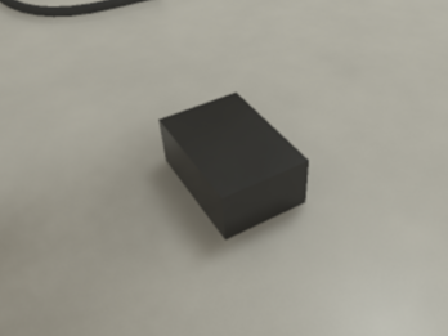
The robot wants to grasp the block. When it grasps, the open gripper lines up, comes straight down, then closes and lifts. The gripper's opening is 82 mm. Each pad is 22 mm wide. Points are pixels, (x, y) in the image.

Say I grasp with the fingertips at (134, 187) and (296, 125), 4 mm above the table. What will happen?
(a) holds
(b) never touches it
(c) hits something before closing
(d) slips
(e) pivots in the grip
a
